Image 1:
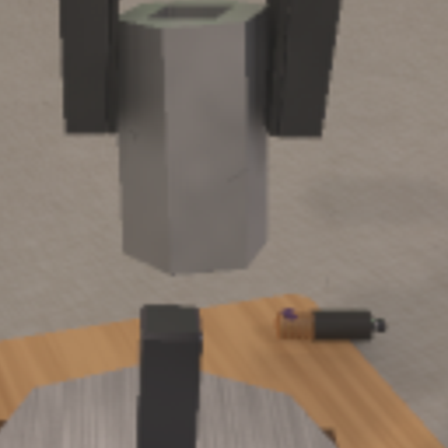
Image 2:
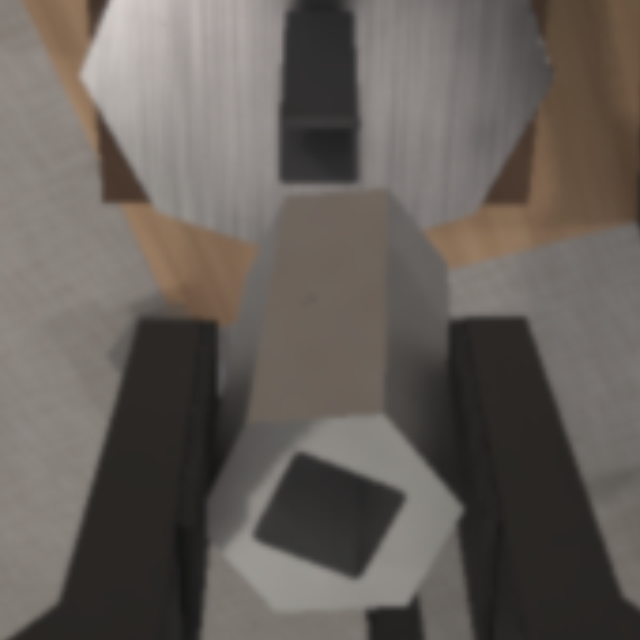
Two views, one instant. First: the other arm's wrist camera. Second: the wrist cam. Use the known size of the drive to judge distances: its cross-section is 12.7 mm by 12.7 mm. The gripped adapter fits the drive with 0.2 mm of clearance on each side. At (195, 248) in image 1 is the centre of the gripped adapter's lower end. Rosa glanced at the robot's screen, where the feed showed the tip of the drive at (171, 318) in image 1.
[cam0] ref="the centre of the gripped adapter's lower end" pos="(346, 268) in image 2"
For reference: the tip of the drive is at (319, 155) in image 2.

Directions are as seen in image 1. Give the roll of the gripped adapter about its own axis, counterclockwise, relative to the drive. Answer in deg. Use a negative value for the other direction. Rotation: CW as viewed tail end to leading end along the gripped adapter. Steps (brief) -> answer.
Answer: Across its leading end, its midline runs from (136, 241) to (258, 255)
Matched to the drive, that would run from (132, 250) to (260, 245)
So it's rolled about 23° clockwise
Final answer: -23

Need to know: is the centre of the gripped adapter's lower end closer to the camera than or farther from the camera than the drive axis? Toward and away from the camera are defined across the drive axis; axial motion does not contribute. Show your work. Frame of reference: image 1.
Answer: Image 1: leading end at (195, 248), drive at (171, 318)
Image 2: leading end at (346, 268), drive at (319, 155)
Let g be the gap along the axis, d the offset away from image 1's camera, and s the offset to the right in image 1
s ≈ 4.3 mm
In image 1 it looks 14.1 mm out along the axis: 0.83 g + 0.55 d - 0.01 s = 14.1
In image 2 it looks 15.9 mm out along the axis: 0.58 g - 0.81 d + 0.07 s = 15.9
Solving: g = 20.2 mm, d = -4.8 mm
Final answer: closer

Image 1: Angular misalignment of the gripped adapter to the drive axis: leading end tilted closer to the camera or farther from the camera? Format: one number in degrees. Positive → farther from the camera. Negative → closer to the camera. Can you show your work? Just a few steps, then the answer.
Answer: If it were straight, the gripped adapter would be seen about 60° from end-on
It's seen about 67° from end-on
Its tail end leans 67 - 60 = 7° farther from the camera, so its leading end points closer to the camera
Final answer: -7

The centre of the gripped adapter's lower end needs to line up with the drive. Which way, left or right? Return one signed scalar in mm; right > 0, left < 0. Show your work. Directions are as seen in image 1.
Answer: Leading end at (195, 248), drive at (171, 318)
Gap along the axis ≈ 20.1 mm
Pushed straight on, it lands at (191, 332)
Its miss has a component of 20.7 px right
Scale that way ≈ 4.86 px/mm
Offset = 20.7 / 4.86 = 4.3 mm
Final answer: -4.3

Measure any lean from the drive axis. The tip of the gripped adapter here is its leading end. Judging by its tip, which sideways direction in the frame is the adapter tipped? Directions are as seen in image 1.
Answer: Right

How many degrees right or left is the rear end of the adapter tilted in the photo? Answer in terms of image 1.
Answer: 4° left.

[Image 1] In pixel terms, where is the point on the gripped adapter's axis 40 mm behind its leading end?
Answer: (191, 49)

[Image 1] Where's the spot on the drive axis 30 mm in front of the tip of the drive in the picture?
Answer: (177, 191)

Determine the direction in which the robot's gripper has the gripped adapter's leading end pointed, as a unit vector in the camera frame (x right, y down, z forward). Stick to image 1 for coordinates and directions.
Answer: [0.07, 0.94, 0.34]

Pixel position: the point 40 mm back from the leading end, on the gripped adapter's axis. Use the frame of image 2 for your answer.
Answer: (331, 469)

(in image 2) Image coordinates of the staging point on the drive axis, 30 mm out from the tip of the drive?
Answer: (319, 287)

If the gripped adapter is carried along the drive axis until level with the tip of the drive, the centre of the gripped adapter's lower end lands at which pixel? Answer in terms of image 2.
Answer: (343, 182)
